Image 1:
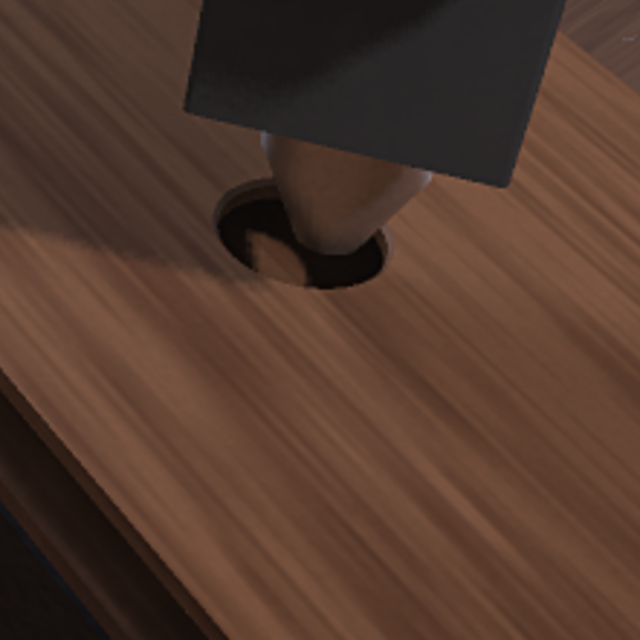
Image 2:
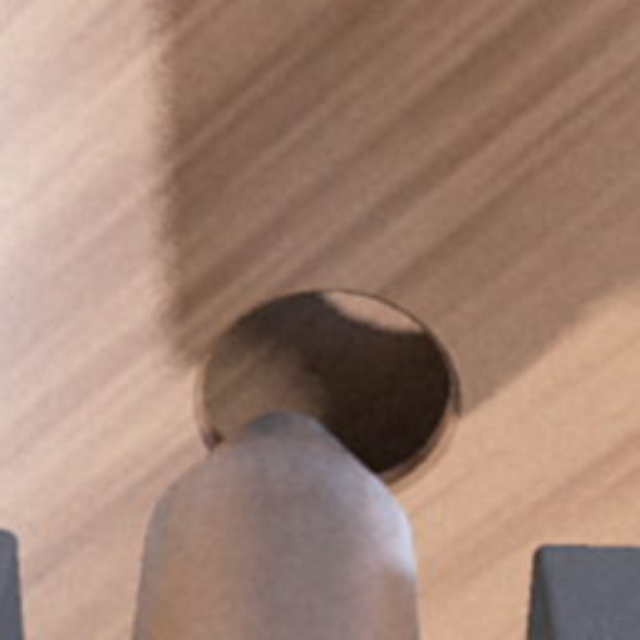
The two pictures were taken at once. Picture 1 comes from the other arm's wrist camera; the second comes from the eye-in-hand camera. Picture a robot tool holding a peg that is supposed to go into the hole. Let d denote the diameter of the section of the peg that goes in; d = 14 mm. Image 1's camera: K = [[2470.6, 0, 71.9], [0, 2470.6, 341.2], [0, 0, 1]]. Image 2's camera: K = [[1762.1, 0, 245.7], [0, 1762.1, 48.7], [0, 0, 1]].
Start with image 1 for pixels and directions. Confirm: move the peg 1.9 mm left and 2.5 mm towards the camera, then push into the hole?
Not yet. That move goes the wrong way. Shift the peg 1.9 mm left and 2.5 mm away from the camera. Then push it straight in.
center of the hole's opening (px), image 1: [303, 231]
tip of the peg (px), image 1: [327, 234]
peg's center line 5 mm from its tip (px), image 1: [339, 184]
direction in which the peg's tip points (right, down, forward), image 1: [-0.13, 0.77, 0.63]
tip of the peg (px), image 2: [282, 452]
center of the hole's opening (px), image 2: [326, 403]
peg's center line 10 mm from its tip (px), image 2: [278, 574]
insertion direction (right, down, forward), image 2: [0.04, -0.42, 0.91]
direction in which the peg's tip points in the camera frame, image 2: [0.04, -0.42, 0.91]
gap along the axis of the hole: 2.1 mm
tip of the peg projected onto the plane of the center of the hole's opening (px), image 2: [283, 430]
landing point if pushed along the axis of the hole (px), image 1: [322, 253]
